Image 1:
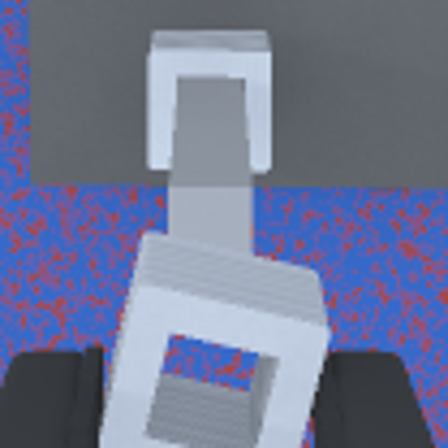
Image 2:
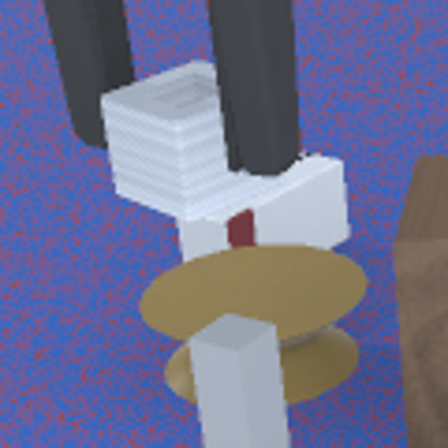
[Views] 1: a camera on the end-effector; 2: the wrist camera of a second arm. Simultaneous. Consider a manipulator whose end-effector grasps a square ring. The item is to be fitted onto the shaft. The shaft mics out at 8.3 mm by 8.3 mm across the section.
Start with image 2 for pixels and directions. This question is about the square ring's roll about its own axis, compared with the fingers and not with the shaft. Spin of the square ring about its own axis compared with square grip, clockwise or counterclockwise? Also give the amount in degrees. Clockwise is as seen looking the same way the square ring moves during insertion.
14° clockwise

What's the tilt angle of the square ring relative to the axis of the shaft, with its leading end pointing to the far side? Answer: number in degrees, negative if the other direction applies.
0

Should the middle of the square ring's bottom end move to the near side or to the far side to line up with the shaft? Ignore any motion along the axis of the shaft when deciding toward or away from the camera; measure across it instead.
Far side

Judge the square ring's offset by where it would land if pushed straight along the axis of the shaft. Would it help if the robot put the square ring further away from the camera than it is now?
Yes

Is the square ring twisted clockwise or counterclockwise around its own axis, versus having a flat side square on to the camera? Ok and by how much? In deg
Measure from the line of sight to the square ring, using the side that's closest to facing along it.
35° counterclockwise

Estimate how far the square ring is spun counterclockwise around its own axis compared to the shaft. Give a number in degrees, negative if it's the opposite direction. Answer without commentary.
-13

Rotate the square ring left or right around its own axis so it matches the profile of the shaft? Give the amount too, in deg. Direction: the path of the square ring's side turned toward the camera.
13° right

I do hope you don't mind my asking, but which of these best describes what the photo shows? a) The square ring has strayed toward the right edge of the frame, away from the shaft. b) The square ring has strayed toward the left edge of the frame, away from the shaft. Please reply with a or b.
b

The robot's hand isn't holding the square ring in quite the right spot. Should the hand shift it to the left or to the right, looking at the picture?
It should shift it to the right.
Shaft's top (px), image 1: [210, 227]
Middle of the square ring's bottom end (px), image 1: [211, 333]
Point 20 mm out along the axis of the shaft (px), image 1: [210, 304]
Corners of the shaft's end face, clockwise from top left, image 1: [168, 186], [252, 187], [251, 268], [168, 267]
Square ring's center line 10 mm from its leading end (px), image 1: [211, 383]
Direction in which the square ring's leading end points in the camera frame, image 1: [0.00, -0.17, 0.99]
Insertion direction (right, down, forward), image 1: [0.00, -0.17, 0.99]
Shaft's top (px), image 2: [231, 331]
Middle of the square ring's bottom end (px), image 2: [200, 189]
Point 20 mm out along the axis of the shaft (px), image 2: [212, 188]
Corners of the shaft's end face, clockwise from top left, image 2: [188, 338], [226, 312], [275, 324], [237, 351]
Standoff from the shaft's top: 20.8 mm
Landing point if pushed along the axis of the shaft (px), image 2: [221, 339]
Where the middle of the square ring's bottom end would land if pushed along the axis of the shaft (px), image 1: [211, 250]
